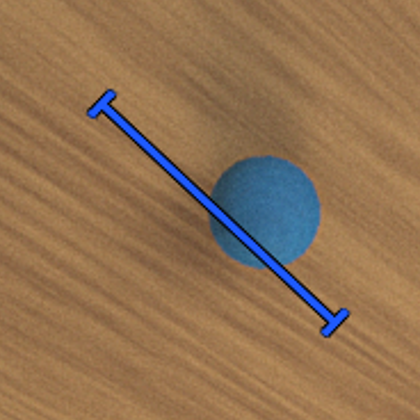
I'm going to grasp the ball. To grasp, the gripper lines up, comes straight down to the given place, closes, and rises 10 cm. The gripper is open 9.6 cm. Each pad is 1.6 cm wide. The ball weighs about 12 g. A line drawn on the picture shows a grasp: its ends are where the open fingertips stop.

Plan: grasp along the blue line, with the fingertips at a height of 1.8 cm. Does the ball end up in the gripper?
Yes
